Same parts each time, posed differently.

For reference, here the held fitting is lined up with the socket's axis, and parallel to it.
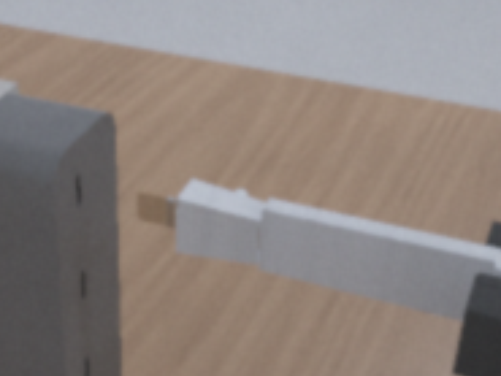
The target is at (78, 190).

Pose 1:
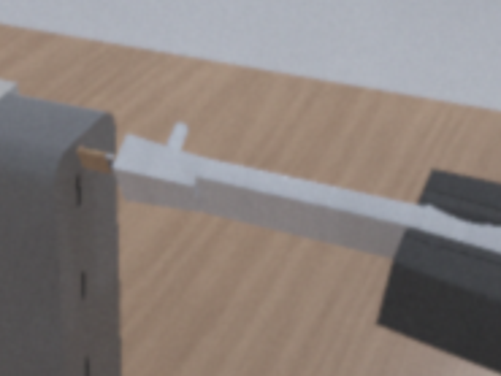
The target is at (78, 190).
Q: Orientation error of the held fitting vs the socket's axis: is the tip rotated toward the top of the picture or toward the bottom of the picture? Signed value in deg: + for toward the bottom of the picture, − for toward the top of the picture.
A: -1

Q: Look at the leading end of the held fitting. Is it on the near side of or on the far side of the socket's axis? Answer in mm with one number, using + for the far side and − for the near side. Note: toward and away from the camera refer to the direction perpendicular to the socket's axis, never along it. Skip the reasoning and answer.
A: -3.1
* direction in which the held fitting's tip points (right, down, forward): [-0.89, -0.23, 0.40]

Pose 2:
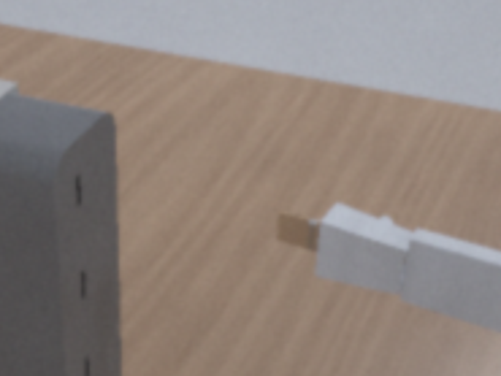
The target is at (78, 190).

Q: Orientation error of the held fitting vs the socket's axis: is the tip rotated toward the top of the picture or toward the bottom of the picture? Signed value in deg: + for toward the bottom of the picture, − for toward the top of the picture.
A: -4

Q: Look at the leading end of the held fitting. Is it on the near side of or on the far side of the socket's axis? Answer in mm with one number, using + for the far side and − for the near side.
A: 7.2
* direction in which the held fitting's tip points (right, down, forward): [-0.81, -0.27, 0.52]

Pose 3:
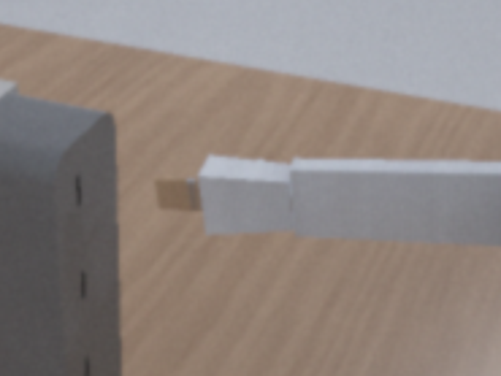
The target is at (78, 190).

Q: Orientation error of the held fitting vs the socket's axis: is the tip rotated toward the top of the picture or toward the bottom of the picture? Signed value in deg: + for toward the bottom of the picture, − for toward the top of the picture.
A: 11

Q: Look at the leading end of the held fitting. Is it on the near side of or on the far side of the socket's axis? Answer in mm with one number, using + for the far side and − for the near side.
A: -5.4
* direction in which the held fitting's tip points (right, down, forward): [-0.91, -0.03, 0.41]

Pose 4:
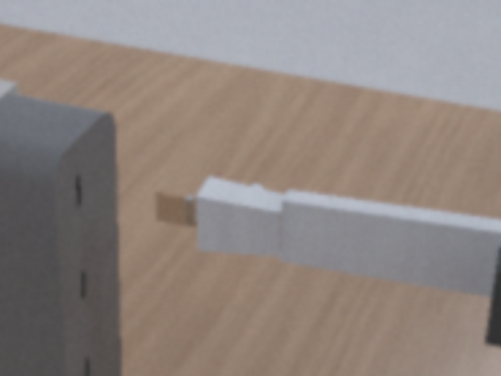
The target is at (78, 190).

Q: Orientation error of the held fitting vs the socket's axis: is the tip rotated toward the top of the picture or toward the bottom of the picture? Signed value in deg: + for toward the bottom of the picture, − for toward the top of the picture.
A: 4

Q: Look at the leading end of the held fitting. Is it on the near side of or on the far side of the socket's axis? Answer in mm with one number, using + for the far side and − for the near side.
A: 2.2
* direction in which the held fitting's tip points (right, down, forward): [-0.90, -0.14, 0.40]

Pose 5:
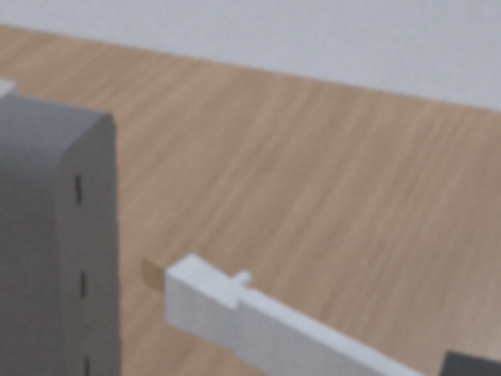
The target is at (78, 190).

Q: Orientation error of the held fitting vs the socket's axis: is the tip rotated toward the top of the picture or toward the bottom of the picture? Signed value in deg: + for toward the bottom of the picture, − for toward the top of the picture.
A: -11

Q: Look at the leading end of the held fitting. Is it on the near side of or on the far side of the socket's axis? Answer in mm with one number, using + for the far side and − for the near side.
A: 5.4
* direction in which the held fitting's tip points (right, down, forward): [-0.68, -0.35, 0.64]

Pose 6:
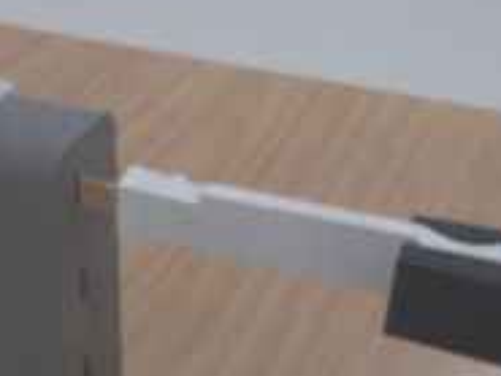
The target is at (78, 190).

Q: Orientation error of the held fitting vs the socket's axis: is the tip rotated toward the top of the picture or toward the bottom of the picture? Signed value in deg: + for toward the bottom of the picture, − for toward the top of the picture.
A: 1

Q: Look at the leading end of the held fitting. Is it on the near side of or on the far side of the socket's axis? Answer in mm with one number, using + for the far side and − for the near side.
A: 0.1
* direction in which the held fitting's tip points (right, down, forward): [-0.91, -0.20, 0.36]

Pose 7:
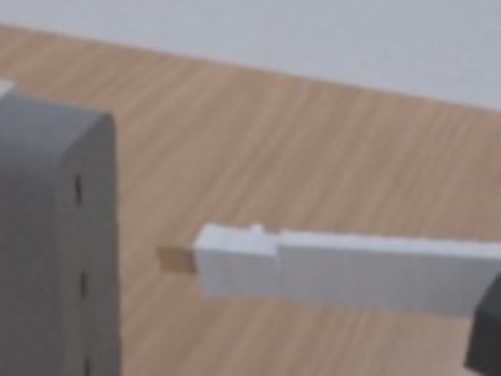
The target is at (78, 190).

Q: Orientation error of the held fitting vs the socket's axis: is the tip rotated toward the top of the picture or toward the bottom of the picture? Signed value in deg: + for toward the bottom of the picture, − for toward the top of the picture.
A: 10

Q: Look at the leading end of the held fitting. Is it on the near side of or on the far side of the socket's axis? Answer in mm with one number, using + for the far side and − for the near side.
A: 5.1
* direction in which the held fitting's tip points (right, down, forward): [-0.88, -0.04, 0.48]
